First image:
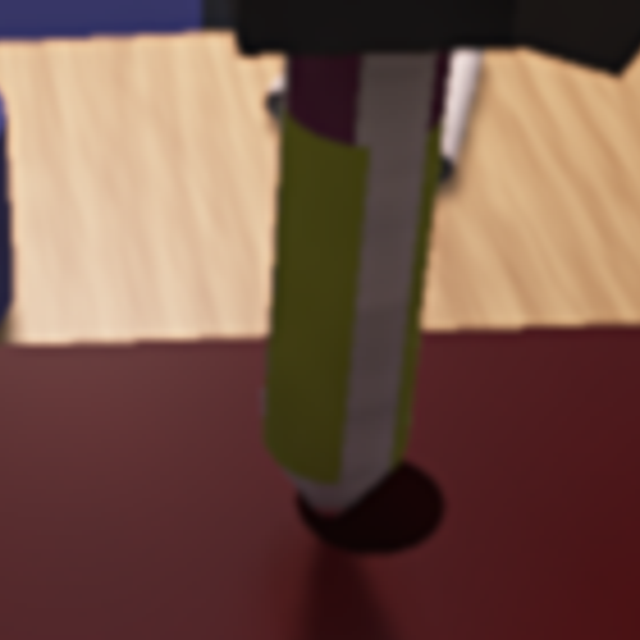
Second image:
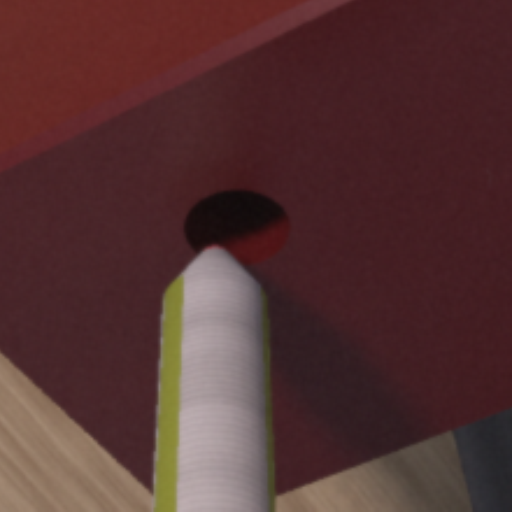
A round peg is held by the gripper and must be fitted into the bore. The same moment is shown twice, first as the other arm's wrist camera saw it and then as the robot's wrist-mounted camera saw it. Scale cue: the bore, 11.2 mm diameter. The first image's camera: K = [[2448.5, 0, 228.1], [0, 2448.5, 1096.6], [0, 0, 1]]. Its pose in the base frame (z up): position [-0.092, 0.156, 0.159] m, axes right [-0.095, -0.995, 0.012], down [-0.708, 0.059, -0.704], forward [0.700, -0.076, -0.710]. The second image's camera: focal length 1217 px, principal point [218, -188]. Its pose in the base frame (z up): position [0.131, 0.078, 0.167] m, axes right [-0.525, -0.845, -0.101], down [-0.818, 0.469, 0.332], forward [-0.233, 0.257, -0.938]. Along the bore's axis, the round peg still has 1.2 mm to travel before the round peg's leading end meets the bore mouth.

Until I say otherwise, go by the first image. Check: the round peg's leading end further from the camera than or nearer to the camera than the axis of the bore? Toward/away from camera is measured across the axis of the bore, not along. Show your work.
The first image: leading end at [329, 501], bore at [370, 503]
The second image: leading end at [215, 255], bore at [237, 228]
Let g be the gap along the axis, d the offset away from the first image's camera, and s the offset to the right in the first image
s ≈ -3.1 mm
In the first image it looks -0.1 mm out along the axis: 0.74 g + 0.67 d + 0.01 s = -0.1
In the second image it looks 2.6 mm out along the axis: 0.74 g - 0.63 d - 0.24 s = 2.6
Solving: g = 1.2 mm, d = -1.5 mm
=> Nearer

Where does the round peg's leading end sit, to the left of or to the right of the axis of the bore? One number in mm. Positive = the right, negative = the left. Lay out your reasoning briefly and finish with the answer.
Leading end at [329, 501], bore at [370, 503]
Gap along the axis ≈ 1.2 mm
Pushed straight in, it lands at [328, 513]
Its miss has a component of 41.3 px to the left
Scale that way ≈ 13.52 px/mm
Offset = 41.3 / 13.52 = 3.1 mm
=> -3.1

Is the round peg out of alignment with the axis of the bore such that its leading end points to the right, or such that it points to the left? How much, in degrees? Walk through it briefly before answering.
Leading end at [329, 501]
30 mm back along its center line: [360, 138]
If it were straight, that would be at [359, 139]
The difference has a component of 1.6 px to the right
At about 15.79 px/mm, that's 1.6 / 15.79 = 0.1 mm
Its tail end leans asin(0.1 / 30) = 0° that way
=> 0°
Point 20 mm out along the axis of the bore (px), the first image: [393, 276]
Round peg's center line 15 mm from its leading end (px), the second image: [214, 381]
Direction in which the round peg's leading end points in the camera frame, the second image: [0.00, -0.47, 0.88]
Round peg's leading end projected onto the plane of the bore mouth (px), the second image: [215, 245]
